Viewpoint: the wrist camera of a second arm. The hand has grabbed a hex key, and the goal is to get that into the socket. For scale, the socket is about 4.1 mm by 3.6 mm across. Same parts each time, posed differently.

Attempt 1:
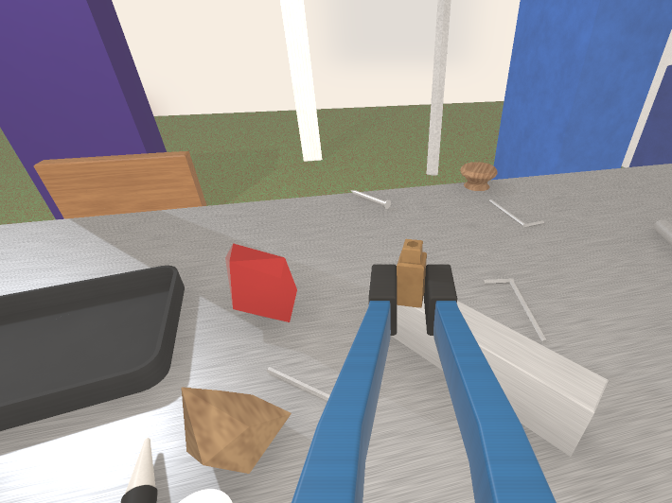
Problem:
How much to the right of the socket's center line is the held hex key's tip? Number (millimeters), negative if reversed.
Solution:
4.8

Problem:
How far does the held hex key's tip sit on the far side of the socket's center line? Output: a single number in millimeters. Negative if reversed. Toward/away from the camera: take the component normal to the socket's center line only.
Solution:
-7.6
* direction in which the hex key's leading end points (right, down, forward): [-0.04, 0.95, 0.31]

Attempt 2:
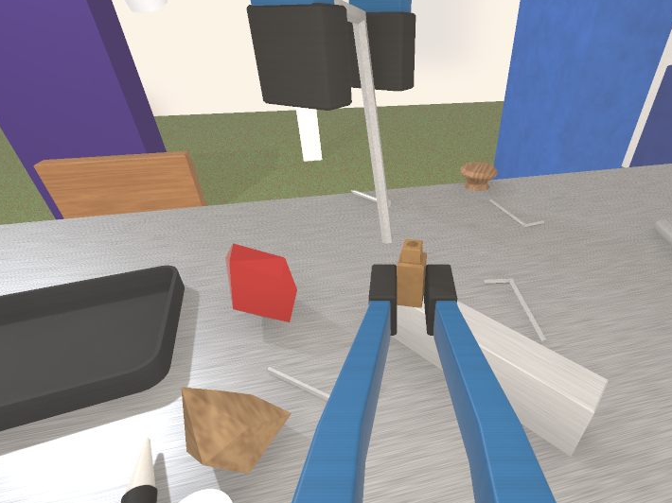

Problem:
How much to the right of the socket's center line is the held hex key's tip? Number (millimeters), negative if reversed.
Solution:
-8.3

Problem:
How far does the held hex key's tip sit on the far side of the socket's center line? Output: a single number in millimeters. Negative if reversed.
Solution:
-1.5
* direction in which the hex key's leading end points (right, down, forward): [0.10, 0.88, 0.47]

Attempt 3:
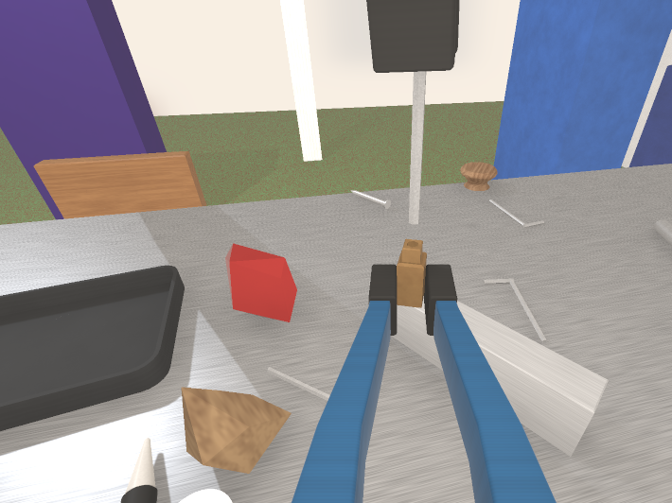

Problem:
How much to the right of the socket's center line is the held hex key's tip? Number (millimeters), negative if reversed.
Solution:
0.1

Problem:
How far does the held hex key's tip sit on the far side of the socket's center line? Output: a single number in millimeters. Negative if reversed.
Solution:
-1.5
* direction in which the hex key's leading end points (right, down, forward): [-0.01, 0.87, 0.49]

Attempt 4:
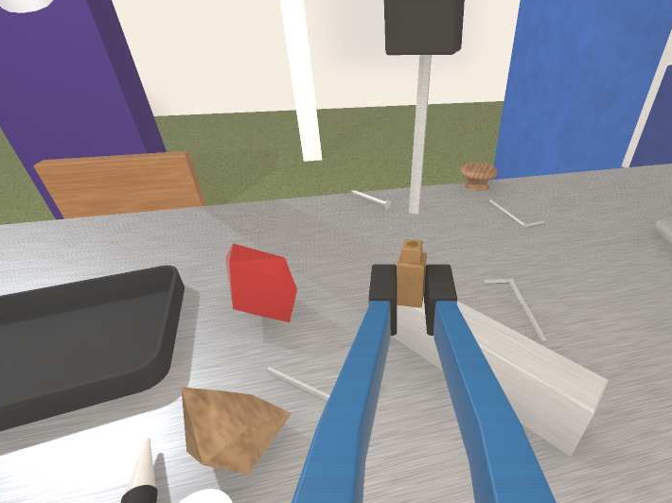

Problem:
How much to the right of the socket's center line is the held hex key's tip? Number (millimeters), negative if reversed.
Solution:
0.0

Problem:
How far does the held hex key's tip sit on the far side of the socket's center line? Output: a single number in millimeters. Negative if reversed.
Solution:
0.2
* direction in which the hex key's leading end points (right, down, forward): [-0.06, 0.96, 0.29]

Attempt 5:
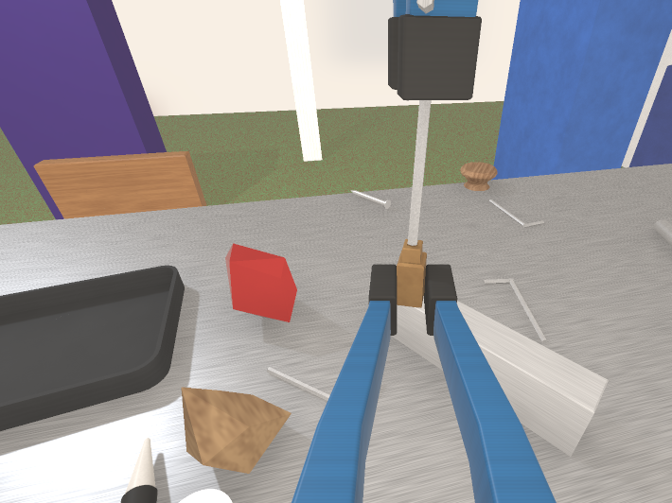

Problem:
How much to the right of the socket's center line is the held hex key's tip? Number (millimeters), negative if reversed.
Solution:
-0.1

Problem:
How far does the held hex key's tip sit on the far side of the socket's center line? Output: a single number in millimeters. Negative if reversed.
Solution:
-1.8
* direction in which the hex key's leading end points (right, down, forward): [-0.07, 0.92, 0.38]

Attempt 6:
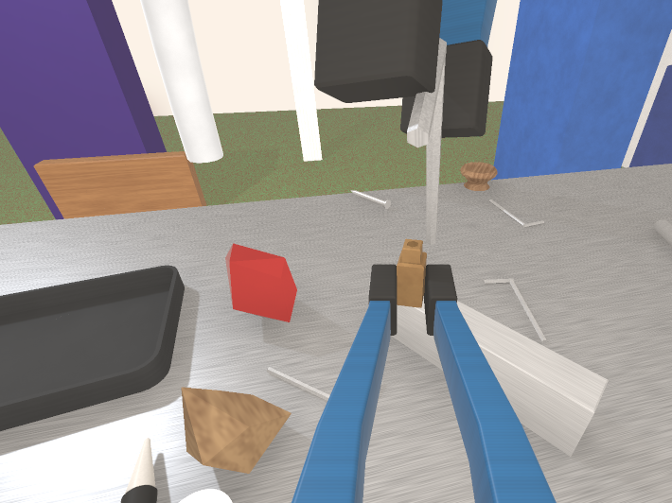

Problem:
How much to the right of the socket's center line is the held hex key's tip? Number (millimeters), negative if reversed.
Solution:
6.0

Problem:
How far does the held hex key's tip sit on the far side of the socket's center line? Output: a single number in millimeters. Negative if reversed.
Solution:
-0.6
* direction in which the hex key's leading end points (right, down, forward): [0.07, 0.51, 0.86]

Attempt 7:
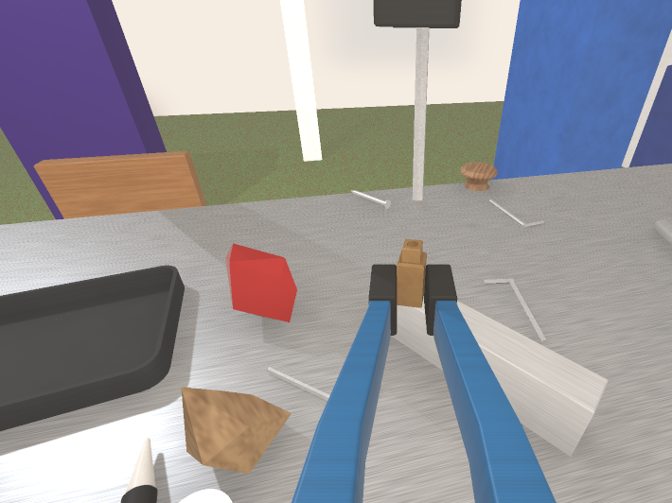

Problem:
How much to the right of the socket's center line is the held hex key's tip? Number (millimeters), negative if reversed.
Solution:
1.0

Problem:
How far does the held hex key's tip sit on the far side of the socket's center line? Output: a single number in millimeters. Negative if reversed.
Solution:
0.5
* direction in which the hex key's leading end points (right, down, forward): [-0.01, 0.91, 0.42]

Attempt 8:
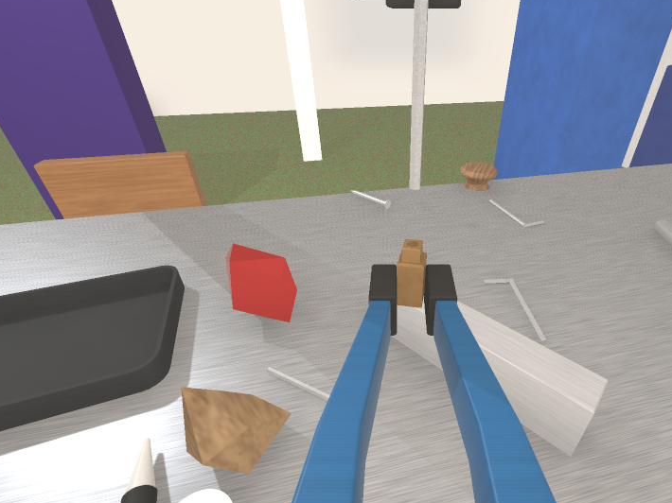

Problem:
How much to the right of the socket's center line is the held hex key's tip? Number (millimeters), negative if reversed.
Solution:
0.0

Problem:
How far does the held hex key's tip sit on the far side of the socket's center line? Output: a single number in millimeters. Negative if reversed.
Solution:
0.0
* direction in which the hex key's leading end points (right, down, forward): [-0.01, 0.85, 0.53]
